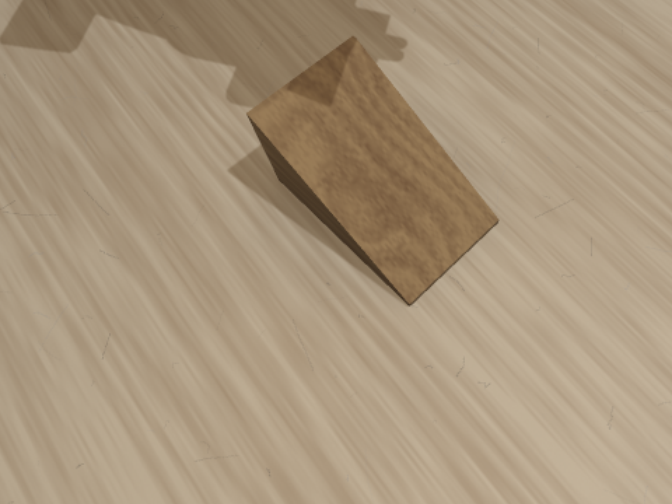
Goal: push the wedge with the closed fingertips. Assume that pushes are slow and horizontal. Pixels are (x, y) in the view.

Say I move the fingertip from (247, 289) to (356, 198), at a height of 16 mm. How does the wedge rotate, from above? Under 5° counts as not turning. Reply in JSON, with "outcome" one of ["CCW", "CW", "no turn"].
{"outcome": "CCW"}
